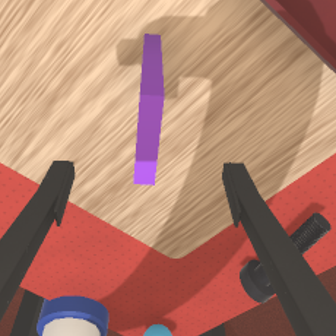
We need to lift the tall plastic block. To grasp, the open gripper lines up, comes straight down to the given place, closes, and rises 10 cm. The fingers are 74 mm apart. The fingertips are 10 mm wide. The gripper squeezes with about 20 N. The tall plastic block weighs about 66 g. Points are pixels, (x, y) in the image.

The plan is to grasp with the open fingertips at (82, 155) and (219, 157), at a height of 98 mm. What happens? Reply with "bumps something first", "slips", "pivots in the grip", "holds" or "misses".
misses
